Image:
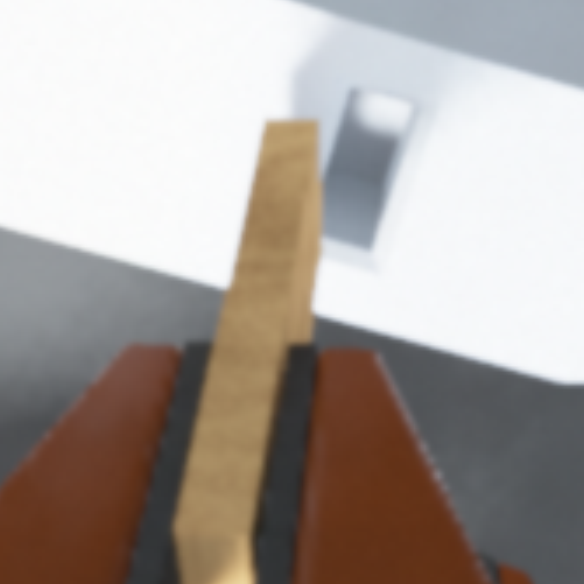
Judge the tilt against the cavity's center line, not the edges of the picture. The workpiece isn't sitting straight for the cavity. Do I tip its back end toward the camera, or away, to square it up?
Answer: Toward

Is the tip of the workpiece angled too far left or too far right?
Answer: Too far left

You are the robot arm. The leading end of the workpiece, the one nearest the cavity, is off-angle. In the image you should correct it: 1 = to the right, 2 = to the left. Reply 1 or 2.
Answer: 1

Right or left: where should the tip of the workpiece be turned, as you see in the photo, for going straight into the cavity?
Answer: right

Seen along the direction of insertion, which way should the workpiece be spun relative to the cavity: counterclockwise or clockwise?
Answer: It should be spun clockwise.

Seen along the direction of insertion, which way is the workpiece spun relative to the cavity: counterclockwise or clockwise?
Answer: It's spun counterclockwise.

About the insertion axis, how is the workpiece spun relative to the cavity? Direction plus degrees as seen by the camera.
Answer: CCW 15.3°

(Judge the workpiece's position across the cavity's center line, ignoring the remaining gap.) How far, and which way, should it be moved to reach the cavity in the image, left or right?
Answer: 6.0 mm right
